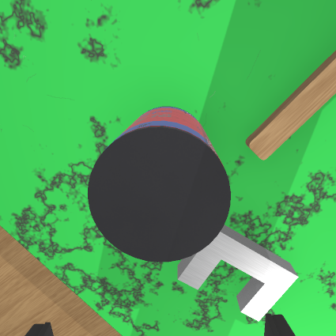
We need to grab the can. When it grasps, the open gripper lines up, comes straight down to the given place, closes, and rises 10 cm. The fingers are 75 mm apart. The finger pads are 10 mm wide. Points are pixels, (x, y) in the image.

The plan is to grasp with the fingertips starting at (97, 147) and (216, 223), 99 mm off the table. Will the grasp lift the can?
Yes.
